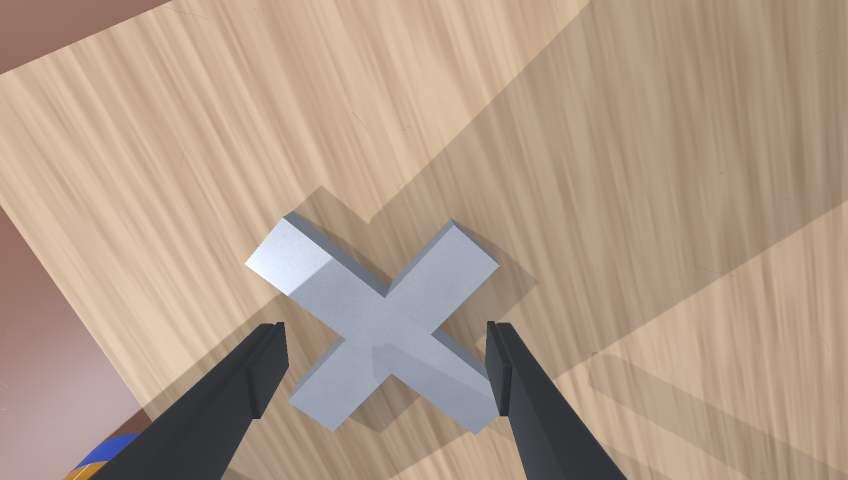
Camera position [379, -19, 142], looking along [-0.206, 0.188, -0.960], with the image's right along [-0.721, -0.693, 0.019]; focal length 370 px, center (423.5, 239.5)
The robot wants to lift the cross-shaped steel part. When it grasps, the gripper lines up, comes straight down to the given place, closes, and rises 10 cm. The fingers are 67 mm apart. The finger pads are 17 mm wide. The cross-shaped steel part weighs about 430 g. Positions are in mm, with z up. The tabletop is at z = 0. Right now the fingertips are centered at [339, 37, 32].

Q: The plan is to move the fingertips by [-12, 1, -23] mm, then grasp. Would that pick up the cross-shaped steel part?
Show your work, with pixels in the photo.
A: Open fingertips: [327, 332] and [493, 332]
Their height above the table: 9 mm
Way in: a finger hits the cross-shaped steel part at [324, 321].
Answer: No

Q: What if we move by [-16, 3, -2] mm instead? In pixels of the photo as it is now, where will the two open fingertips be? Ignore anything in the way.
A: [318, 373] and [507, 371]
